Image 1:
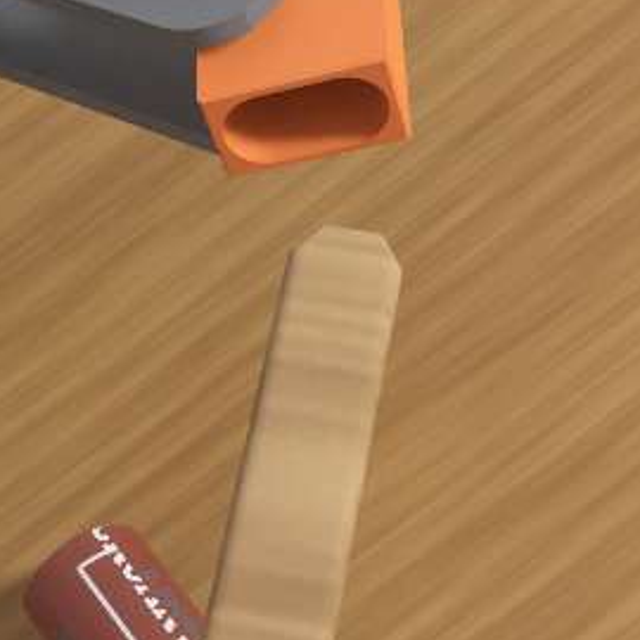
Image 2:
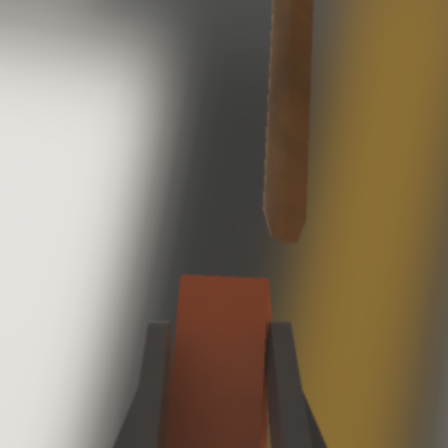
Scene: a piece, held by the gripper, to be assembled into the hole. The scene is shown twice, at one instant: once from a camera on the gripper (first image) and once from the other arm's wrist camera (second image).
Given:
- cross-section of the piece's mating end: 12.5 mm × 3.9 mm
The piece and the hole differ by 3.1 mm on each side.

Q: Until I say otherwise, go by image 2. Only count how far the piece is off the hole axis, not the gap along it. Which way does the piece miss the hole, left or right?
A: right
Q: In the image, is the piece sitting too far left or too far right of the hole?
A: Right
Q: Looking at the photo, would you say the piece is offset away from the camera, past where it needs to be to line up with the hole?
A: Yes
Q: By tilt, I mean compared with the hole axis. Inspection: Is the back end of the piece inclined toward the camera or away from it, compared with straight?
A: The back end is inclined 12° toward the camera.
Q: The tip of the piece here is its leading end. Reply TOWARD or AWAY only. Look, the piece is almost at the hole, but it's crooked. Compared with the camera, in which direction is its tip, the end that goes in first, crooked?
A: AWAY
